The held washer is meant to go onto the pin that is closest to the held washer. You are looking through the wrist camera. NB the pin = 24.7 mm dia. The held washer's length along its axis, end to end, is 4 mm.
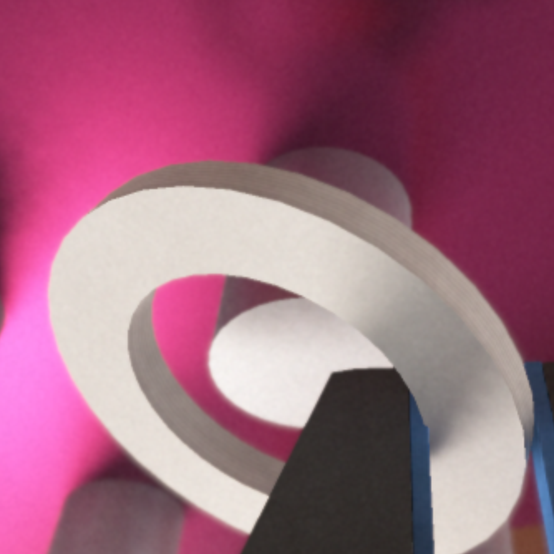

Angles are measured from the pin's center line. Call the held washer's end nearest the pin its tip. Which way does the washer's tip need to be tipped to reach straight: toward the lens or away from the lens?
Toward the lens, by 2.6°.
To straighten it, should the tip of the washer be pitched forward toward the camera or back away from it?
The tip should be pitched forward toward the camera.
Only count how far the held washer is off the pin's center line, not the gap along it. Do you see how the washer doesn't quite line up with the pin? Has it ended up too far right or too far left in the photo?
It's ended up too far left.
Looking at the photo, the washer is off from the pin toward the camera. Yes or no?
Yes
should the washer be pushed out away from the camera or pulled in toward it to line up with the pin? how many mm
pushed out away from the camera, 15.6 mm
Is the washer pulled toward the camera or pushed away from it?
pulled
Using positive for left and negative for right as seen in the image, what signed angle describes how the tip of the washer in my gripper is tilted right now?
-20.2°
